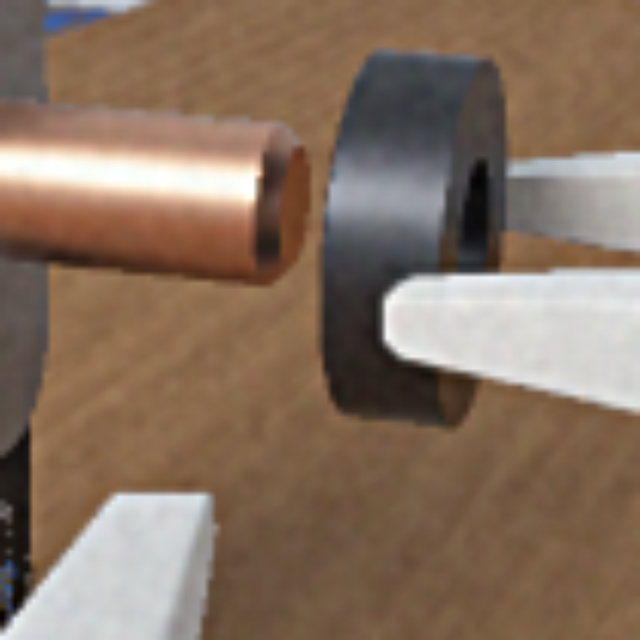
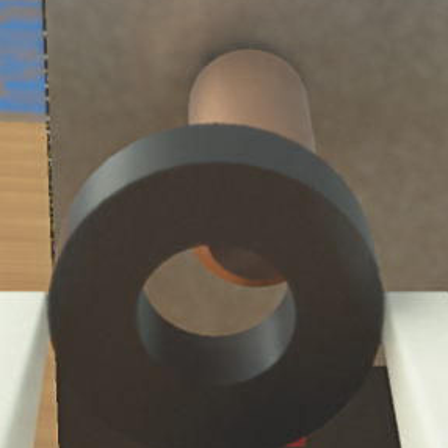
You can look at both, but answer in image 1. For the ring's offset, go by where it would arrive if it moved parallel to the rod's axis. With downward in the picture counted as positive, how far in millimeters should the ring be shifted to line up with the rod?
-1.9 mm
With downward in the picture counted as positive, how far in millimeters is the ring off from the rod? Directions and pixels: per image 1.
+1.9 mm
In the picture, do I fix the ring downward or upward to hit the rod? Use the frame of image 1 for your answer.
Fix it upward in the picture.
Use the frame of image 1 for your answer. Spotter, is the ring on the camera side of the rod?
Yes
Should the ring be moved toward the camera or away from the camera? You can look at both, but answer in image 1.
away from the camera
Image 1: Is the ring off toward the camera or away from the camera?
toward the camera
